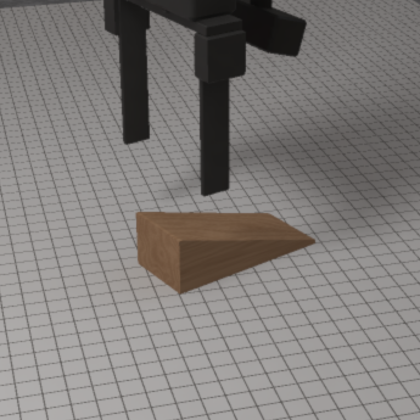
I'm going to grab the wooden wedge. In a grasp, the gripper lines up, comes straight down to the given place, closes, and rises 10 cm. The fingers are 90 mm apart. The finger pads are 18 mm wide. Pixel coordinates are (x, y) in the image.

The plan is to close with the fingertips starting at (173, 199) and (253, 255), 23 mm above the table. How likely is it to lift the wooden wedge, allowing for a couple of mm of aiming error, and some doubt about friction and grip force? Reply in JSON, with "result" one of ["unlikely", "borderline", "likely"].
{"result": "borderline"}
